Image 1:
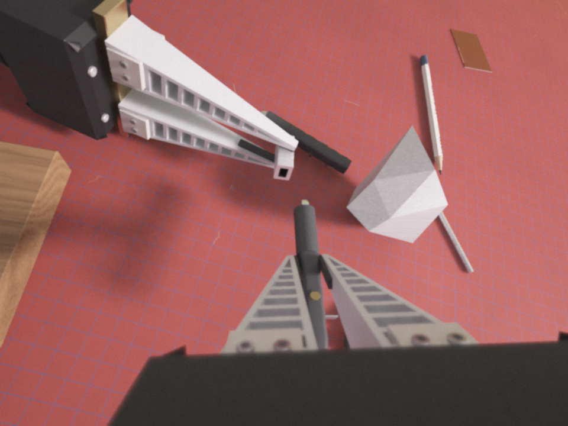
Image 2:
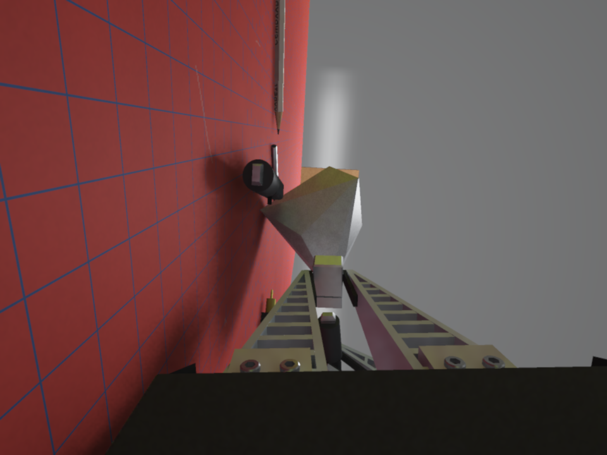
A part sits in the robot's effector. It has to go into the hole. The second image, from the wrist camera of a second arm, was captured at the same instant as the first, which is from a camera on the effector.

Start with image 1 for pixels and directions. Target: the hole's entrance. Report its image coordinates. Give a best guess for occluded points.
(283,172)

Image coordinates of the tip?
(303,202)

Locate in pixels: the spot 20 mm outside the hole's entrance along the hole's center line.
(281,202)

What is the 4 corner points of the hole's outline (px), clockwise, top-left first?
(280,167), (288,168), (285,177), (277,176)

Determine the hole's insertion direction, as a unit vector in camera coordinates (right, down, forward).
[0.04, -0.88, 0.47]

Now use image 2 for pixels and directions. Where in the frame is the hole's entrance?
(328,301)

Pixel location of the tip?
(327,314)

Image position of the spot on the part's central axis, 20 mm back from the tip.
(330,339)

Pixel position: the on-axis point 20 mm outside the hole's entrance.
(327,332)

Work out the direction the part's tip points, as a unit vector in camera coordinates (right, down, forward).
[-0.11, -0.87, -0.49]

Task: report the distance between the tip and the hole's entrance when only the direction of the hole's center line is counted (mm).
18.4

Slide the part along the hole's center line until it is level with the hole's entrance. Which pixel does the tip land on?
(327,286)

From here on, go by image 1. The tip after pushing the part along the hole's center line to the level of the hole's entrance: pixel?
(303,176)

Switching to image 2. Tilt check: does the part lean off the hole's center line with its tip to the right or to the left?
Left

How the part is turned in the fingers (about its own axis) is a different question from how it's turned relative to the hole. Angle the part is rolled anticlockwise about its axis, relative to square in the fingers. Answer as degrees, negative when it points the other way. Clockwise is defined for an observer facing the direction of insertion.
-10.4

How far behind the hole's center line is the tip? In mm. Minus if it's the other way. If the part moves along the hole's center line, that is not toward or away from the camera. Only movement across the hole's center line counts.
12.5

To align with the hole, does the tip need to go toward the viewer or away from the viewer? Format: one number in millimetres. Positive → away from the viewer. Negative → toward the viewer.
-12.5

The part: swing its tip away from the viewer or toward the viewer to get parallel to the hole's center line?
Away

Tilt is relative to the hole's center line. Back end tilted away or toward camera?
away

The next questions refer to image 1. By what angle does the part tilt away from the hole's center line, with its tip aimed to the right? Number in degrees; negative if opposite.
-4.4
